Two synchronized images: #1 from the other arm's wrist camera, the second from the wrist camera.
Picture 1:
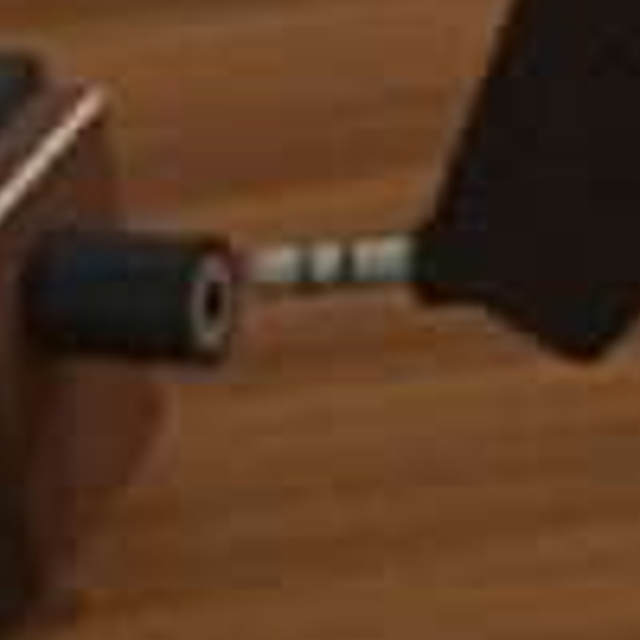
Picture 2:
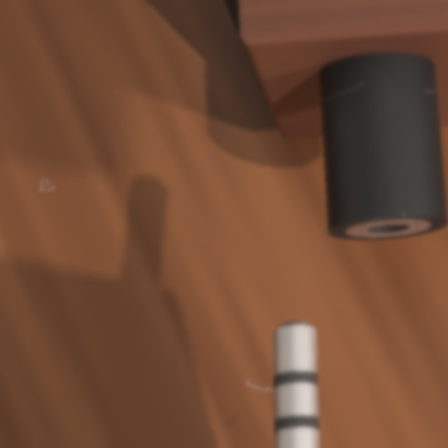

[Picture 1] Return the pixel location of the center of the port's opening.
(212, 302)
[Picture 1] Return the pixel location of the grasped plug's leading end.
(260, 275)
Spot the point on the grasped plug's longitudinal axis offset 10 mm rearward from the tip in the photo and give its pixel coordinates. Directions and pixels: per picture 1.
(377, 266)
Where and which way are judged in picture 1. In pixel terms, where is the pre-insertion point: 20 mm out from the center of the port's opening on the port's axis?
(444, 318)
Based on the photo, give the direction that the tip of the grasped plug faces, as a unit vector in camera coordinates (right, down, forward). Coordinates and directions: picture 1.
[-0.95, 0.09, 0.29]
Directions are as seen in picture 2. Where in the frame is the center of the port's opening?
(388, 228)
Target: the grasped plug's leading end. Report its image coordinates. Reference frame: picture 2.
(294, 325)
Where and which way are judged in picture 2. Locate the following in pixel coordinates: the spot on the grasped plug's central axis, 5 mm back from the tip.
(295, 385)
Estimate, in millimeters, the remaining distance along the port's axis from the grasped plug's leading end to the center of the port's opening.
8.9 mm
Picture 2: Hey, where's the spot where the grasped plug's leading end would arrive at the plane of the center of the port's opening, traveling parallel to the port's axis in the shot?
(289, 218)
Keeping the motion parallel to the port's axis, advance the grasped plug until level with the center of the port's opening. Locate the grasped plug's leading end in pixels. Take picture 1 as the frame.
(155, 268)
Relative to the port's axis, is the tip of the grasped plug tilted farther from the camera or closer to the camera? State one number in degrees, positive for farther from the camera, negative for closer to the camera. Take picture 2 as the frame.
9
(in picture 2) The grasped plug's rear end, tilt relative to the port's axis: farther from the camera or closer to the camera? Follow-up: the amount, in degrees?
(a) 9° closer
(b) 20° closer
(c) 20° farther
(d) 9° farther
a
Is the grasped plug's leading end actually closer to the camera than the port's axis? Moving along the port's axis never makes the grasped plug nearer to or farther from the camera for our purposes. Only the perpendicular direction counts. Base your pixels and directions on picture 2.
yes
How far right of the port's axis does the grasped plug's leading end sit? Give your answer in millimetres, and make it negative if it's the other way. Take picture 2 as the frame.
-8.5
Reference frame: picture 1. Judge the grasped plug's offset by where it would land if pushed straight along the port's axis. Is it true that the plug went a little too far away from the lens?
No
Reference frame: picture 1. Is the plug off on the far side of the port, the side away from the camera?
No
